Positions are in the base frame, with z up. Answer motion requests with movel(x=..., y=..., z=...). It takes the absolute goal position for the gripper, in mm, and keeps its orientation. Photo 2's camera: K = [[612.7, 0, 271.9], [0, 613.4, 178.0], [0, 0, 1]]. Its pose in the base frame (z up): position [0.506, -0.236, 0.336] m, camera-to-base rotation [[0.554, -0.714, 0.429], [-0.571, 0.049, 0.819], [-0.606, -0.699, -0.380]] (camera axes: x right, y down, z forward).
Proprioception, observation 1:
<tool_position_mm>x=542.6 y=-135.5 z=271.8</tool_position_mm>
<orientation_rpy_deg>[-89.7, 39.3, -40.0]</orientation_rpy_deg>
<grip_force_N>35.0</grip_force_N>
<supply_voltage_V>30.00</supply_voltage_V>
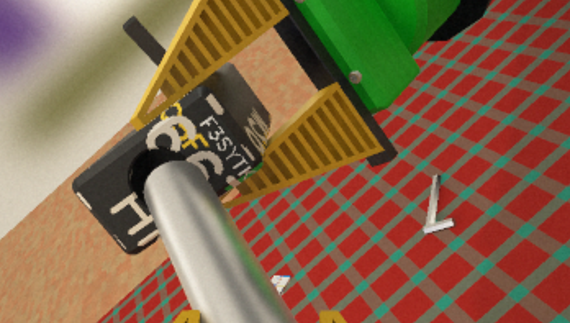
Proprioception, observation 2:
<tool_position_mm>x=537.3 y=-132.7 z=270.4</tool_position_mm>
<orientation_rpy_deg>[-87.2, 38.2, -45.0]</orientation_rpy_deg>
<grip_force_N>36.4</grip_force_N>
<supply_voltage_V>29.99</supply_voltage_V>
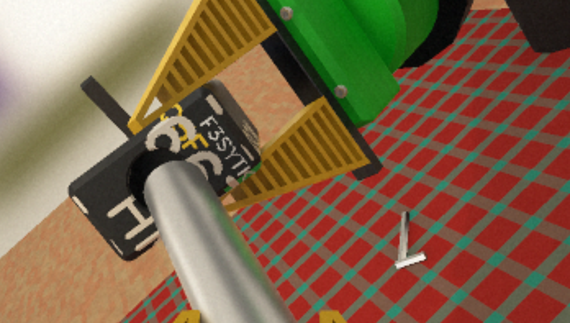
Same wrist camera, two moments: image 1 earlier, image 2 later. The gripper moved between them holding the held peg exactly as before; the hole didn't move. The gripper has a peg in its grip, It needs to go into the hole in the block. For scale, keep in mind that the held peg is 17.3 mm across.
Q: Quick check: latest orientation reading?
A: [-87.2, 38.2, -45.0]
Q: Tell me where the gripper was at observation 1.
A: x=542.6 y=-135.5 z=271.8
